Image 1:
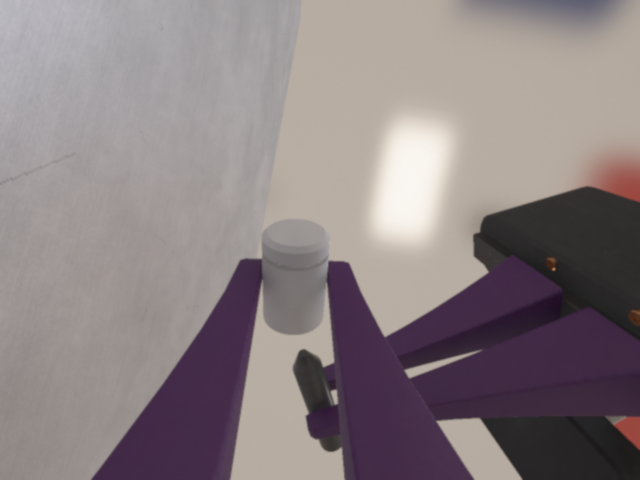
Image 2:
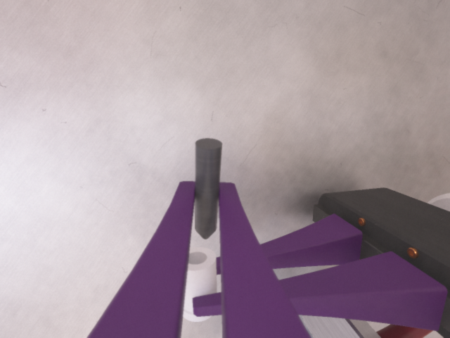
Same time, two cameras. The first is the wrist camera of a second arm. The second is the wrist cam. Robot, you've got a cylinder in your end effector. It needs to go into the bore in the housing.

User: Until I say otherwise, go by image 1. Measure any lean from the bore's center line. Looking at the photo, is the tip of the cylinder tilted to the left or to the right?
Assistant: To the left.
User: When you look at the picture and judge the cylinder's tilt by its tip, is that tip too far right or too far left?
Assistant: The tip is too far left.
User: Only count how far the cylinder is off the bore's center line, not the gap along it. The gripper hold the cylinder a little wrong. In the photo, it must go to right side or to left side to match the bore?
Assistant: Left side
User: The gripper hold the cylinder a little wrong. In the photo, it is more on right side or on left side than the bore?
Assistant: Right side
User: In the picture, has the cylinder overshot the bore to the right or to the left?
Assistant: It has overshot to the right.
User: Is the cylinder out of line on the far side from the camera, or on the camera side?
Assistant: On the camera side, 4 mm.
